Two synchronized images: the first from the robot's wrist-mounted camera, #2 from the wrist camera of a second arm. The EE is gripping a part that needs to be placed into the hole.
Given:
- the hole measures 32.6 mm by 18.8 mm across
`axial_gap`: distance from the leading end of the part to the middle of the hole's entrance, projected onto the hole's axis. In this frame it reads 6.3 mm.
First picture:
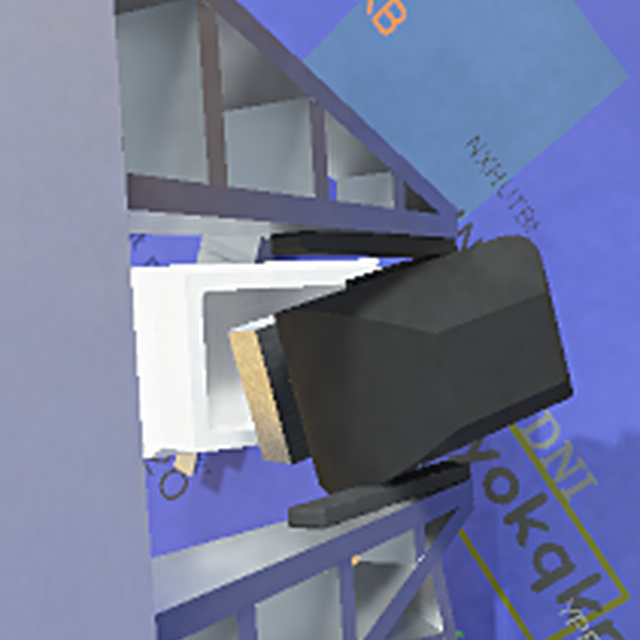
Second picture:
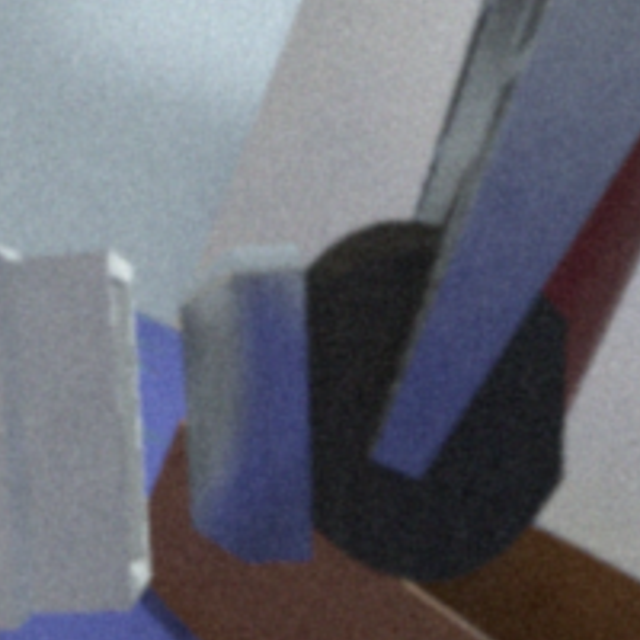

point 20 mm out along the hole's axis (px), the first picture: [395, 355]
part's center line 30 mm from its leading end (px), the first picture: [467, 358]
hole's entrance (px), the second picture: [130, 425]
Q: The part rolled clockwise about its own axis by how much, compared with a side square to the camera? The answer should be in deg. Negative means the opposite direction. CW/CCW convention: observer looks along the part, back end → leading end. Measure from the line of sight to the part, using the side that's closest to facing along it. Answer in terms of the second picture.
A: -15
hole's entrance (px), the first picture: [311, 353]
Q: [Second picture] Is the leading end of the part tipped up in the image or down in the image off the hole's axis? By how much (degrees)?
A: up, 1°
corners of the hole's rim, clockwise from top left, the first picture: [200, 290], [403, 281], [410, 410], [209, 433]
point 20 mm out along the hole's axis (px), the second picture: [321, 415]
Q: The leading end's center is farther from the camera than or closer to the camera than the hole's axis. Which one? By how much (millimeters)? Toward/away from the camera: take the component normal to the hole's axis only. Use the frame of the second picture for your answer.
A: closer, 0.7 mm
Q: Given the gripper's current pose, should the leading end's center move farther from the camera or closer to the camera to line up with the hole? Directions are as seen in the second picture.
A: farther
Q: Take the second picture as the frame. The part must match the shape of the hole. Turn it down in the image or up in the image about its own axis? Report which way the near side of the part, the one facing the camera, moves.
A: up
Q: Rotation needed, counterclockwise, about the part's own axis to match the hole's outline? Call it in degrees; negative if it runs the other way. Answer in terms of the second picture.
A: -13
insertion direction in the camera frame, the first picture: [-0.55, -0.01, 0.83]
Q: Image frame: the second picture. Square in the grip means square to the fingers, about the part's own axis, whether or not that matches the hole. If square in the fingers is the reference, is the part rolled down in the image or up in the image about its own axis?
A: down
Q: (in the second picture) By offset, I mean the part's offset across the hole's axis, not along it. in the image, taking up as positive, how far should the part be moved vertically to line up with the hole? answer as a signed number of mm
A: -2.1 mm
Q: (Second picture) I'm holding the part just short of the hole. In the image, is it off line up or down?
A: up
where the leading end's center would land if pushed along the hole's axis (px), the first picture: [298, 359]
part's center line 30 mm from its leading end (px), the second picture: [488, 389]
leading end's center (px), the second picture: [187, 403]
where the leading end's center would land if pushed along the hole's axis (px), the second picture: [128, 406]
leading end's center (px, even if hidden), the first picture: [322, 360]
